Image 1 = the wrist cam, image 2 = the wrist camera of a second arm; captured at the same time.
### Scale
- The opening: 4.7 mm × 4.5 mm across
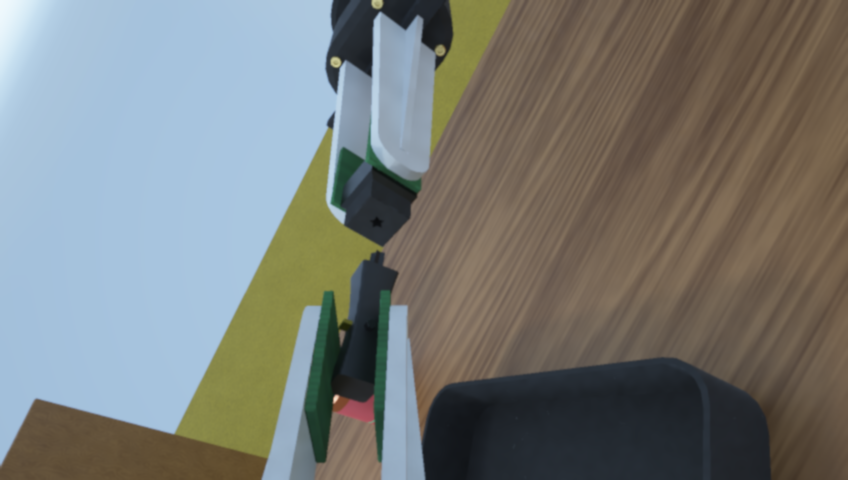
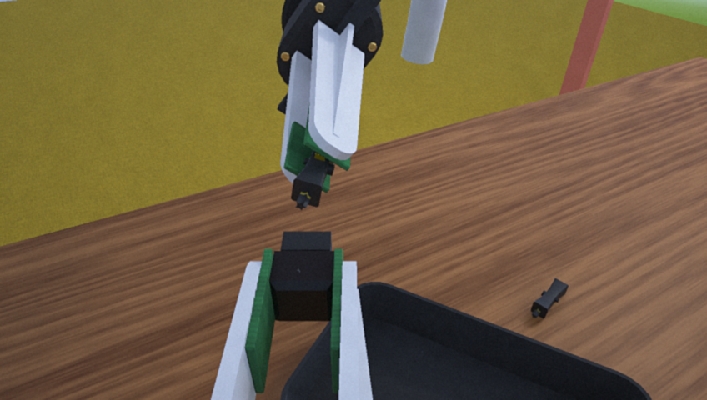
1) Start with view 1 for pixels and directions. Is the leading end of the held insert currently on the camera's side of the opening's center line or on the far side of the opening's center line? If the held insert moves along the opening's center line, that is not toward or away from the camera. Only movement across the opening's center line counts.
Camera's side

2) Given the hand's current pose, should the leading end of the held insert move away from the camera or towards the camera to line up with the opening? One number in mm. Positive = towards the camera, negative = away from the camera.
-4.2

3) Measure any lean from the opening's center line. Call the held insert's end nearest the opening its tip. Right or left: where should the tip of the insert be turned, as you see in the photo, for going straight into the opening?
left

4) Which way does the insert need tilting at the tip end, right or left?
Left

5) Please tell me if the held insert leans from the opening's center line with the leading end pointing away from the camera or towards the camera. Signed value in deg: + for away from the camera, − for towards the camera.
-10

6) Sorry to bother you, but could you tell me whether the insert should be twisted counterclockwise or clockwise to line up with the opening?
Clockwise
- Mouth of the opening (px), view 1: x=376, y=222
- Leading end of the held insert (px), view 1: x=378, y=254
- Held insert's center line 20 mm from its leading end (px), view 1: x=366, y=314
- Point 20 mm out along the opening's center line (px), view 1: x=373, y=266
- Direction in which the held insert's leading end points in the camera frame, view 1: [0.10, -0.75, 0.65]
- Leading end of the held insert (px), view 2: x=300, y=206
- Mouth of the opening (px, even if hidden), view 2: x=308, y=247
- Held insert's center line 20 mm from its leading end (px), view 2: x=315, y=173
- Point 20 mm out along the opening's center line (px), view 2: x=312, y=207
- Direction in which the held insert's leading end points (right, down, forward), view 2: [-0.20, 0.61, -0.77]
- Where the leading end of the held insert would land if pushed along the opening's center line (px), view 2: x=295, y=244
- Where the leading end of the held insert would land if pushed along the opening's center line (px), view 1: x=381, y=211

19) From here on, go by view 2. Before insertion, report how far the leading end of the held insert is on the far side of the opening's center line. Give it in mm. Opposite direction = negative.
-0.5
